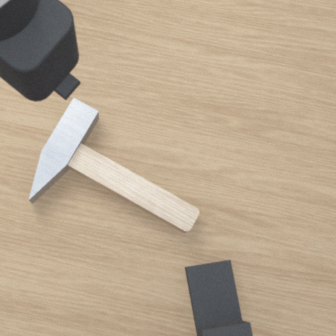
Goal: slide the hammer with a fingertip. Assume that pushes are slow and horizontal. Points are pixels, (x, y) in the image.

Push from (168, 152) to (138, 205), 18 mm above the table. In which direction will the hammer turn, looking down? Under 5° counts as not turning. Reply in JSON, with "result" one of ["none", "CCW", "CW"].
{"result": "CW"}

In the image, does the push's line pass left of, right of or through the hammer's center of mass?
Right of it

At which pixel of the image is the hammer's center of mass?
(69, 148)

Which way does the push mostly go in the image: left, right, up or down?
down
